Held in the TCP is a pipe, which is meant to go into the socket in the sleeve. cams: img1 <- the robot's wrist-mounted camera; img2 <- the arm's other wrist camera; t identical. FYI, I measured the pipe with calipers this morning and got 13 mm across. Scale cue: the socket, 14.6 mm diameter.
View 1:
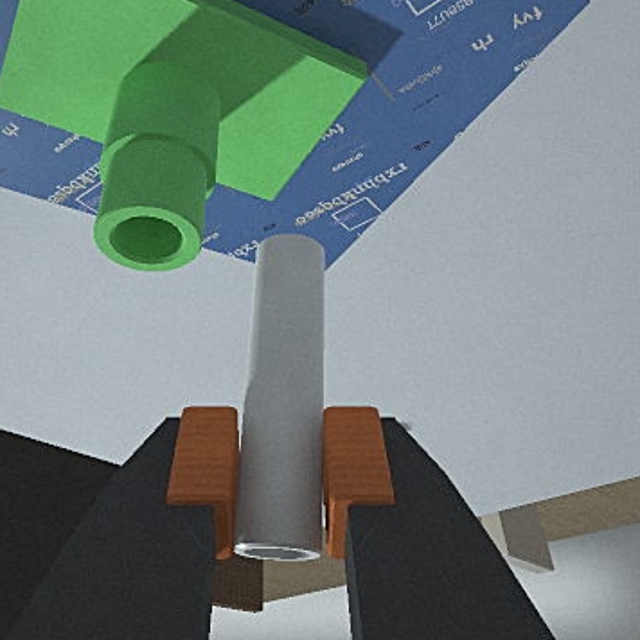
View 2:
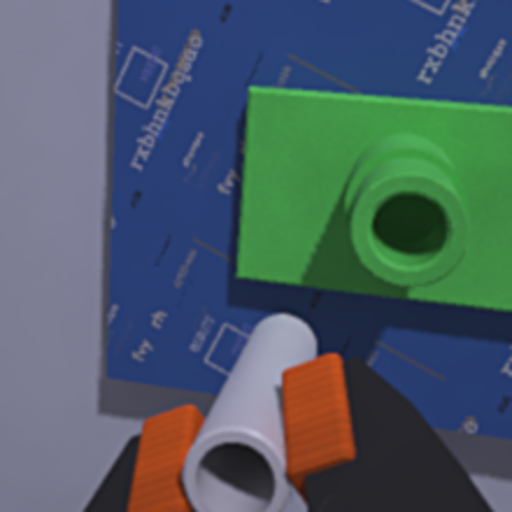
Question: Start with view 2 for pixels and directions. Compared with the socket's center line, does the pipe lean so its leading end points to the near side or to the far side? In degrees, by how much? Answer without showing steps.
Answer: Far side, 7°
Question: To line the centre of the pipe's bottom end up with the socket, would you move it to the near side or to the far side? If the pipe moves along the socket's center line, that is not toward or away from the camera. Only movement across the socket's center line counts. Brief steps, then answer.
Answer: View 2: leading end at [282, 348], socket at [409, 231]
View 1: leading end at [290, 252], socket at [148, 241]
Let g be the gap along the axis, d the offset away from view 2's camera, and s the offset to the right in view 2
s ≈ -20.6 mm
In view 2 it looks 19.1 mm out along the axis: 0.26 g + 0.93 d + 0.27 s = 19.1
In view 1 it looks -1.4 mm out along the axis: 0.78 g - 0.59 d - 0.18 s = -1.4
Solving: g = 11.2 mm, d = 23.4 mm
Final answer: Near side
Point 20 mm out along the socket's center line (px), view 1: [136, 322]
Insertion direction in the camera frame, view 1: [-0.02, -0.75, 0.67]
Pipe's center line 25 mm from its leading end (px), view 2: [264, 398]
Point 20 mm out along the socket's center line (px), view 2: [413, 262]
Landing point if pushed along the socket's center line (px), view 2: [290, 325]
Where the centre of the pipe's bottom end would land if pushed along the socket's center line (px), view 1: [288, 209]
